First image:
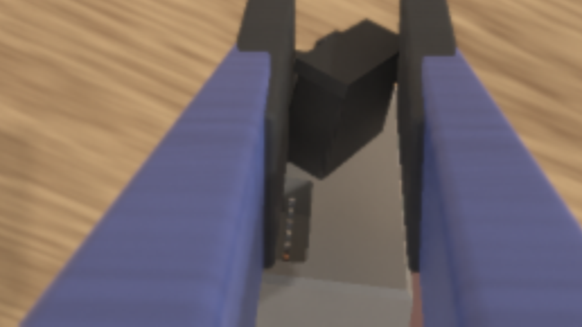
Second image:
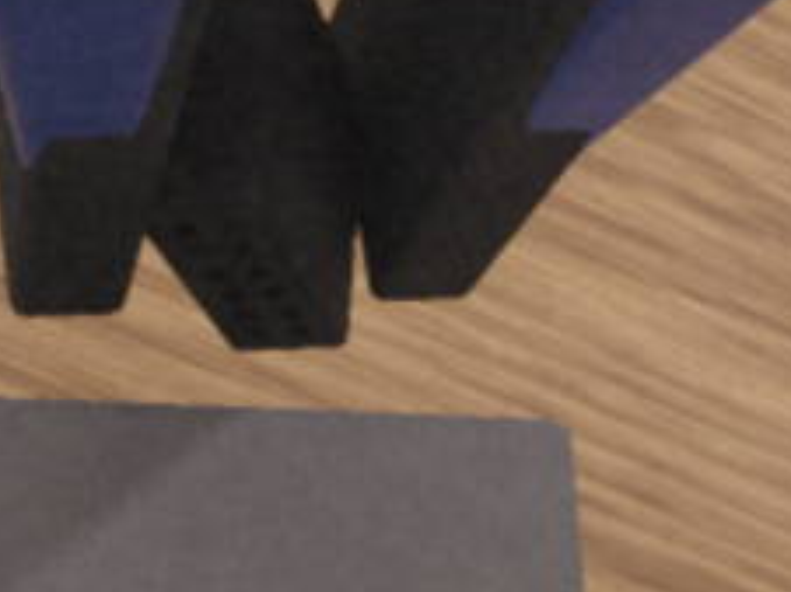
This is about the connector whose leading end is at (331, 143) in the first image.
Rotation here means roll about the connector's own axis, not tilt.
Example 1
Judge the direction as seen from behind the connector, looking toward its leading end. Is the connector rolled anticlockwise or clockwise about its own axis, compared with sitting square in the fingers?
Clockwise
